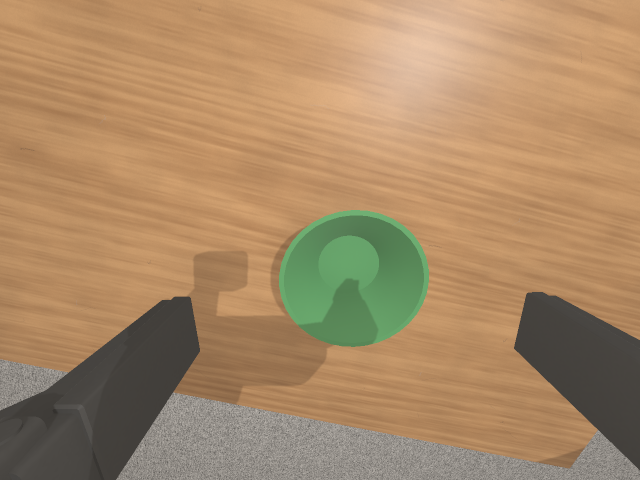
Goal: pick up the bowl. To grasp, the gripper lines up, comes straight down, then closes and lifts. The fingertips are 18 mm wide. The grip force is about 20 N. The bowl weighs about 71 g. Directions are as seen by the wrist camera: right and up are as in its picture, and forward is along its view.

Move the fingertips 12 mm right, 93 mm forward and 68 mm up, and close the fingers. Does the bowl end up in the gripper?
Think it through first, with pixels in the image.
Open fingertips: (279, 180) and (431, 177)
Their height above the table: 24 mm
Way in: clear.
Between the pads: nothing. They close 10 mm to the side of it.
Answer: No

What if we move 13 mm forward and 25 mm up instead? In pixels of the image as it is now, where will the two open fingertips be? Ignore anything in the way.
(212, 247) and (492, 243)

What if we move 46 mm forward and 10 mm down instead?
(240, 313) and (447, 311)

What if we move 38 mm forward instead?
(234, 298) and (455, 295)

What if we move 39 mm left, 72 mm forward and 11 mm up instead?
(188, 266) and (360, 264)
